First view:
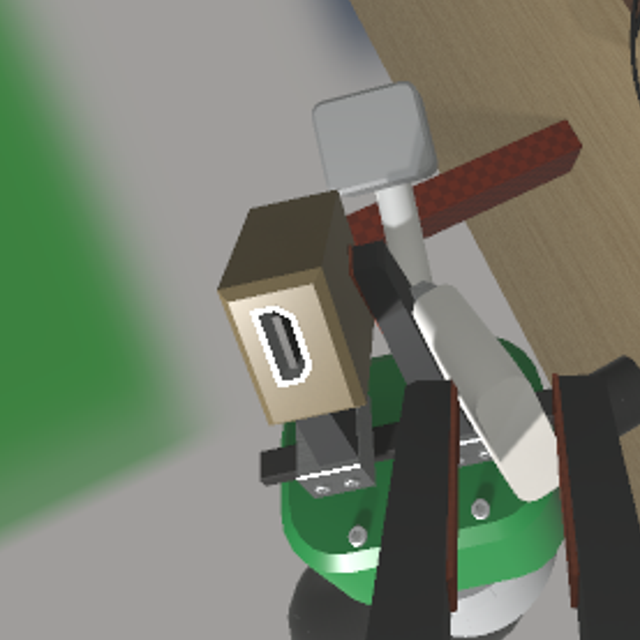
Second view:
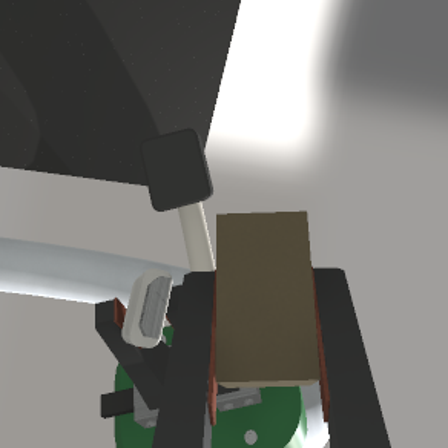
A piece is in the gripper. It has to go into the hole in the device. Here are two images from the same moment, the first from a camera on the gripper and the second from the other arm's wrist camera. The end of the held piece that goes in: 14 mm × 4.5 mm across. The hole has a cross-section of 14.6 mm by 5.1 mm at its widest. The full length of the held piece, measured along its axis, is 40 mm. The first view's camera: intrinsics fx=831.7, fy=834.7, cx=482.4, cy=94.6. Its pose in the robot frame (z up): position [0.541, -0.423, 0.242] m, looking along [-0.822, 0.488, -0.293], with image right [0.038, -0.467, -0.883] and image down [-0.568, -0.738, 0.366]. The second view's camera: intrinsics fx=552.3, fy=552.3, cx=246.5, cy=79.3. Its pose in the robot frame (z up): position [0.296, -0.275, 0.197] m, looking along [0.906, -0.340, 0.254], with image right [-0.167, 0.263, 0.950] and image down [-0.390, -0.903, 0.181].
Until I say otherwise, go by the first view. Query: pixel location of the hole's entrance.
(284, 345)

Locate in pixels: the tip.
(436, 314)

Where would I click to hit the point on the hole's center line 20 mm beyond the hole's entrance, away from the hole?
(263, 428)

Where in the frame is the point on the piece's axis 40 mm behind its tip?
(523, 439)

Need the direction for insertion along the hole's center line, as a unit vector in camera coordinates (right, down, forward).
[-0.07, -0.35, 0.93]

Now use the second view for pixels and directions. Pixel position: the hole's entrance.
(268, 303)

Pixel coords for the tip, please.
(155, 305)

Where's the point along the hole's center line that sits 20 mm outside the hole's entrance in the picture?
(268, 315)

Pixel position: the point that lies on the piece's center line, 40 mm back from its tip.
(139, 310)

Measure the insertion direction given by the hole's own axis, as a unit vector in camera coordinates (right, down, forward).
[-0.03, -0.51, -0.86]

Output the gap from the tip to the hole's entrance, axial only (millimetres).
1.1 mm

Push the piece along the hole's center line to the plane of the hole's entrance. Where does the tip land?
(155, 305)

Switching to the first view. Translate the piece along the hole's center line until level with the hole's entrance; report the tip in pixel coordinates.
(436, 310)

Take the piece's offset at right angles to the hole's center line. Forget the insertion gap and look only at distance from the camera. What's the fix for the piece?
Move it away from the camera.

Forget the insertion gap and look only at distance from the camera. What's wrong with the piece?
Too close to the camera.

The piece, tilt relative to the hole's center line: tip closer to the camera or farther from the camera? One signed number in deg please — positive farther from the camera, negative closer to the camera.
+13

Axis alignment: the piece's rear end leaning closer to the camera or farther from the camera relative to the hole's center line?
Closer

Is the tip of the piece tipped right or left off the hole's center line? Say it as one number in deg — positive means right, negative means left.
-14

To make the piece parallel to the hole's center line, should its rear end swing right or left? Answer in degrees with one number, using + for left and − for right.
+14

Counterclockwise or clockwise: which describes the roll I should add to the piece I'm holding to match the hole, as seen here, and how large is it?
Clockwise, 10°.

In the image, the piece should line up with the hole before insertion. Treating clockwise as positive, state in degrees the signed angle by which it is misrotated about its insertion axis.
-10°
